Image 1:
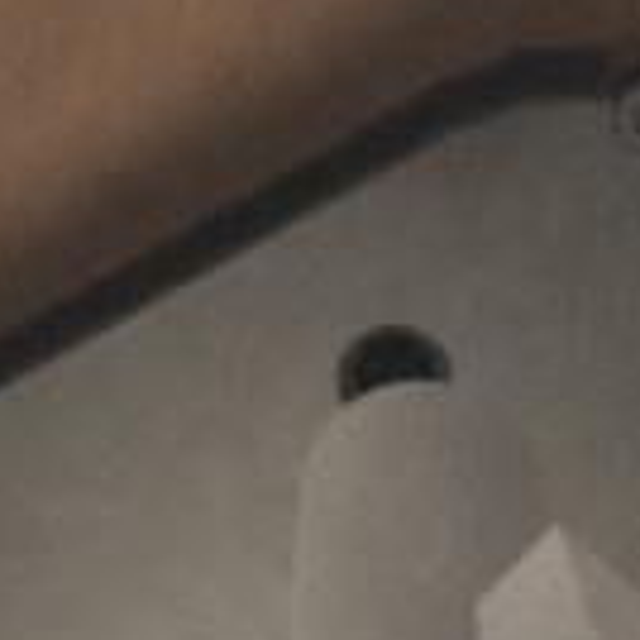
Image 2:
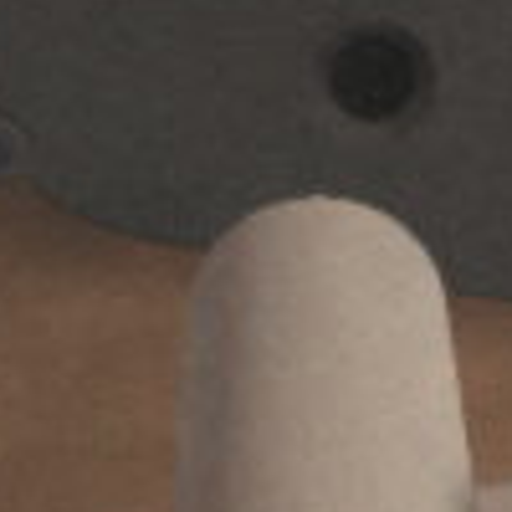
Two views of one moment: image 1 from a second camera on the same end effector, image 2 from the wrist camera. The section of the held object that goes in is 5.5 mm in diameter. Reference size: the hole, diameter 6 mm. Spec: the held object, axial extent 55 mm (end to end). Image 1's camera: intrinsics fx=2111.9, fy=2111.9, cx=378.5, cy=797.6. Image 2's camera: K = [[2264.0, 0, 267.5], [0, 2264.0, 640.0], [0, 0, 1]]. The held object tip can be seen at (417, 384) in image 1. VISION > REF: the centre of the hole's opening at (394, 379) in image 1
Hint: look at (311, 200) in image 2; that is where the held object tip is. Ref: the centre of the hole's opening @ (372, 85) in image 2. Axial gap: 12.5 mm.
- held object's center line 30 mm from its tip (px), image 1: (425, 599)
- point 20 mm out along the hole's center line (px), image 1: (396, 500)
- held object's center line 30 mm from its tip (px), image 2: (321, 432)
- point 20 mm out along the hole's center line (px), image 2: (385, 205)
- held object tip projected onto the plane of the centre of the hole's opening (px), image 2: (308, 126)
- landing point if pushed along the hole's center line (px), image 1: (414, 315)

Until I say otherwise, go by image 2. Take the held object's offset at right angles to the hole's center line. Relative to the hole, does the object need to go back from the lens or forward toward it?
Forward toward the lens, 2.4 mm.

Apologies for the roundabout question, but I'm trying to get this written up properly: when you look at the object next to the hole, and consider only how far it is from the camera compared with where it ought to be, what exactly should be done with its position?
Move it closer to the camera

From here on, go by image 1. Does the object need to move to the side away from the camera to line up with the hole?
Yes

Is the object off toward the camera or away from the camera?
toward the camera

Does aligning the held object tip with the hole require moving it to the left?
yes

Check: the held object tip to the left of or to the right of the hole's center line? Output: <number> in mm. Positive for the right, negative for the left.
1.6
